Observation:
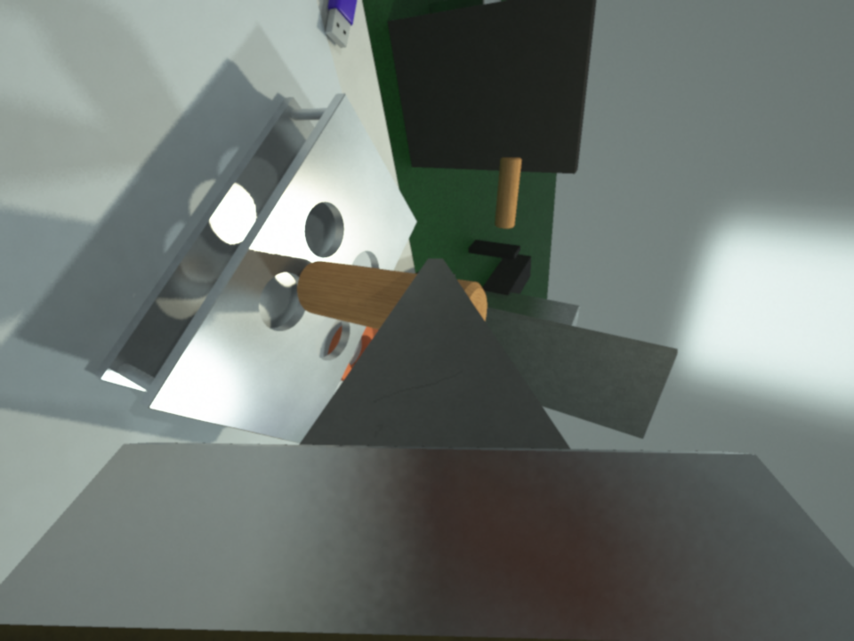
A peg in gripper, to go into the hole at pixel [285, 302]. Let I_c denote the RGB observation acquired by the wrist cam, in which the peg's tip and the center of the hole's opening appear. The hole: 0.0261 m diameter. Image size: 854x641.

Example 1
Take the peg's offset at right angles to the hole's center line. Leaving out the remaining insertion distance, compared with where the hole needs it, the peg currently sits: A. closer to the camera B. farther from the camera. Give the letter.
B

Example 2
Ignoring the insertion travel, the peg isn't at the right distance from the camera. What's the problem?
It's too far from the camera.

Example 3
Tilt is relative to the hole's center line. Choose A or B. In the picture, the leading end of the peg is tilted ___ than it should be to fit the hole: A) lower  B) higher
A

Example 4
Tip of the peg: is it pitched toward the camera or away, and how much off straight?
Away, 2°

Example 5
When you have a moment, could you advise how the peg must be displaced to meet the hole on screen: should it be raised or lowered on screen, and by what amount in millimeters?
Lowered, 10.2 mm
